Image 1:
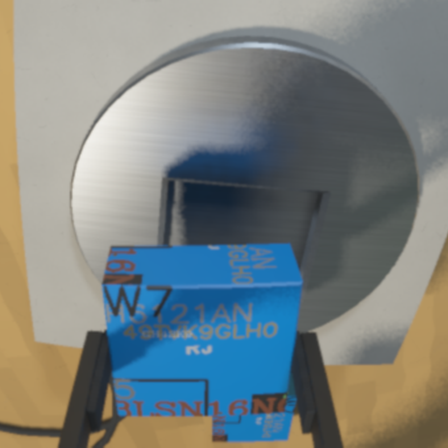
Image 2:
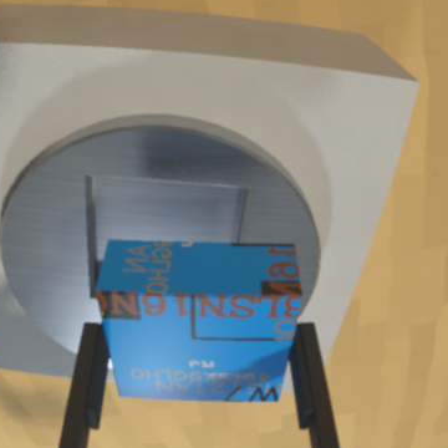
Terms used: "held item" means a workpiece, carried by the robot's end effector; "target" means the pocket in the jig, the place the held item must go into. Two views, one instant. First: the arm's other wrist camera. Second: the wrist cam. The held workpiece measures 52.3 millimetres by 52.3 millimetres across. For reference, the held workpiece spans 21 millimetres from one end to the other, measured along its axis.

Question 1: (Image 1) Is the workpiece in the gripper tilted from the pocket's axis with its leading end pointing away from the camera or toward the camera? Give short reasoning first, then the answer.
If it were straight, the workpiece would be seen about 43° from end-on
It's seen about 39° from end-on
Its tail end leans 43 - 39 = 4° toward the camera, so its leading end points away from the camera
Answer: Away
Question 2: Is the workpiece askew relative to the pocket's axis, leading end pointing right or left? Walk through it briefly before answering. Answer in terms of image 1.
Leading end at [200, 314]
20 mm back along its center line: [202, 357]
If it were straight, that would be at [199, 361]
The difference has a component of 3.0 px right
At about 3.52 px/mm, that's 3.0 / 3.52 = 0.9 mm
Its tail end leans asin(0.9 / 20) = 3° that way, so its leading end points left
Answer: Left
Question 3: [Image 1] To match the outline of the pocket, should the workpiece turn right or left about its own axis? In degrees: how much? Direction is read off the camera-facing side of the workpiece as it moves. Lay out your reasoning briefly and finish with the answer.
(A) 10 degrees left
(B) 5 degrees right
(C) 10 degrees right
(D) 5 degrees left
Across its leading end, its midline runs from [119, 314] to [280, 311]
Matched to the pocket, that would run from [119, 308] to [279, 317]
So it's rolled about 5° left
Answer: B
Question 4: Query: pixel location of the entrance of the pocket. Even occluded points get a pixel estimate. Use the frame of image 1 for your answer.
[236, 254]
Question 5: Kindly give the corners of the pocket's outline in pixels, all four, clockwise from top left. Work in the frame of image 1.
[167, 182], [324, 196], [294, 311], [158, 302]
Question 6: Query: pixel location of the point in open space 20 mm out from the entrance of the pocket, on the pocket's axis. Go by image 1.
[239, 289]
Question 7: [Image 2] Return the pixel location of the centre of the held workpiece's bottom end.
[200, 302]
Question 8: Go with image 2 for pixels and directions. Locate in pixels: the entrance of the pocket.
[165, 248]
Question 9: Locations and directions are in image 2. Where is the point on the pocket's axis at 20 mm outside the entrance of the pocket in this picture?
[162, 285]
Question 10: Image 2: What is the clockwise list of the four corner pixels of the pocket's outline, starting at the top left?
[90, 179], [248, 191], [228, 305], [94, 295]
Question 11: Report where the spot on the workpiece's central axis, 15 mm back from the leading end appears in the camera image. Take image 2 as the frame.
[199, 340]
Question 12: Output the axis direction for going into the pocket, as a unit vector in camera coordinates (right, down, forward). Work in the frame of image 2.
[0.00, -0.51, 0.86]
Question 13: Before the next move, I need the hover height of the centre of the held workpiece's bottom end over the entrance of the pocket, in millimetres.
30.0
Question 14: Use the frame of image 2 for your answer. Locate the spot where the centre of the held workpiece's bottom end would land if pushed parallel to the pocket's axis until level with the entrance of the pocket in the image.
[200, 244]
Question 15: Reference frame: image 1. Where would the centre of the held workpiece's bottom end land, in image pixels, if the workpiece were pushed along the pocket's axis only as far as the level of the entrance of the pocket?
[201, 257]
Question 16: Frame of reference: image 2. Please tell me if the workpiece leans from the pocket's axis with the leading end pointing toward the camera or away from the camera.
Toward
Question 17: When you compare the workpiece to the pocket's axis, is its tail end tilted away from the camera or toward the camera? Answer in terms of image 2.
Away
